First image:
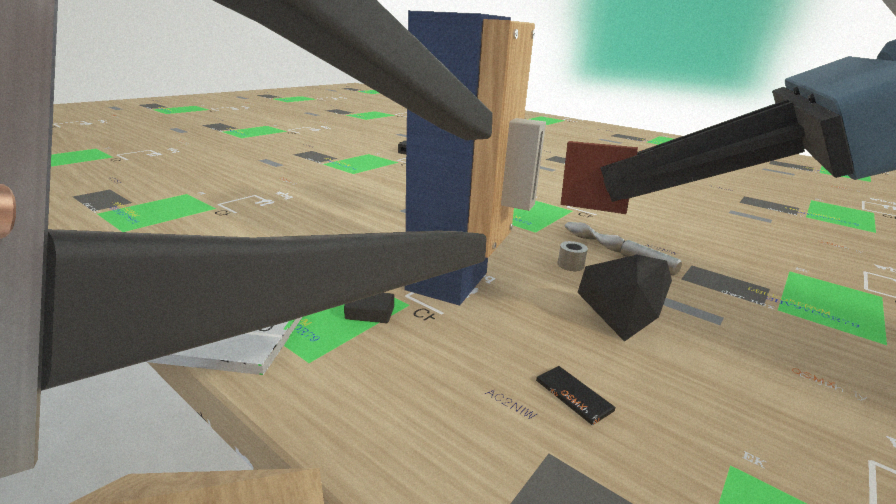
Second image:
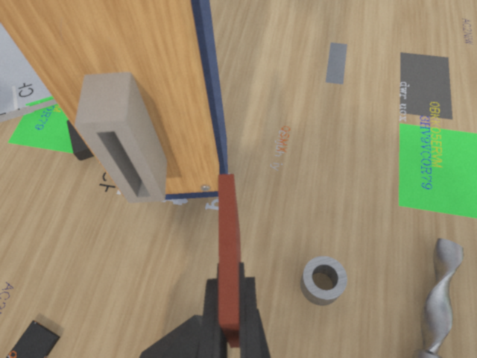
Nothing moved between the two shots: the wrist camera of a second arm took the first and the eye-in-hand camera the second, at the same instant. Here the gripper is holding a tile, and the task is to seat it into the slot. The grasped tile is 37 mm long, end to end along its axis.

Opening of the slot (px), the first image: (537, 167)
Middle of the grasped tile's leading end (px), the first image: (564, 173)
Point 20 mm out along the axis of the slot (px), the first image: (575, 173)
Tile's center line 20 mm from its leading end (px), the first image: (600, 177)
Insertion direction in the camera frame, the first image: [-0.91, -0.21, 0.36]
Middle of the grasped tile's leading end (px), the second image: (230, 206)
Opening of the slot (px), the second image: (127, 169)
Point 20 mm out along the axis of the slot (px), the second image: (120, 233)
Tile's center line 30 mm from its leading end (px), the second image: (233, 308)
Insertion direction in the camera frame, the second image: [-0.04, -0.88, 0.48]
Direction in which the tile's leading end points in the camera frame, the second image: [-0.03, -0.85, 0.52]
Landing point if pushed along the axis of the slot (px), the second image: (229, 177)
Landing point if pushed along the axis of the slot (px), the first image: (547, 170)

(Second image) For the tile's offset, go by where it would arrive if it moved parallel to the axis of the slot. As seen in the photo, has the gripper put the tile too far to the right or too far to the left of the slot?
It has put it too far to the right.

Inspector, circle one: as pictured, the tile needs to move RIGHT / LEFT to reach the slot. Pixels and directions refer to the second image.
Left

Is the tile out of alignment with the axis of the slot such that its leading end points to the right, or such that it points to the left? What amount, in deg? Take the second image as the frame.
Right, 1°

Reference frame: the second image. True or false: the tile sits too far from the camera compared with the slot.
True

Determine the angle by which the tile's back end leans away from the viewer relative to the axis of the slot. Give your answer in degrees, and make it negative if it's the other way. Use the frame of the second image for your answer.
-2

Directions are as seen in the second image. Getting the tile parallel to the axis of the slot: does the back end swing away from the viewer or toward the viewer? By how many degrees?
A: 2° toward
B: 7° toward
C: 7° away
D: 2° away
D

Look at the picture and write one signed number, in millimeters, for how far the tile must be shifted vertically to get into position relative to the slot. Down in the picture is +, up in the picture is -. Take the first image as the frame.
-1.1 mm
